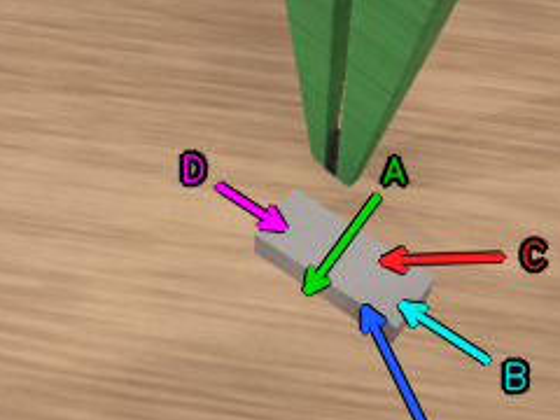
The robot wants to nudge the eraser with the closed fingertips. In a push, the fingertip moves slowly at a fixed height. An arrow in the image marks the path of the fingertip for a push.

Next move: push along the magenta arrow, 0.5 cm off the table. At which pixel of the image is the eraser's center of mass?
[342, 264]

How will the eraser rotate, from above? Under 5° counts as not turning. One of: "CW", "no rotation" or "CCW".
no rotation
